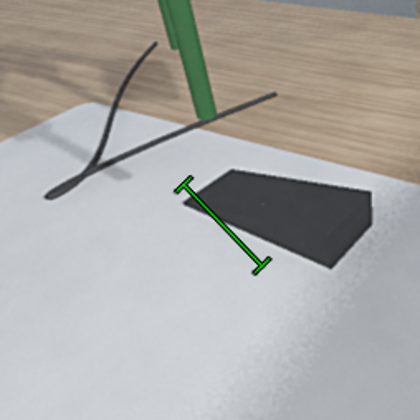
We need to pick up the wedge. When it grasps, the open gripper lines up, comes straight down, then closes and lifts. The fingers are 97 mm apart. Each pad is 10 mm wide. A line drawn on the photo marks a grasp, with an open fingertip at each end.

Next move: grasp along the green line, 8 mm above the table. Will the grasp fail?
Yes.
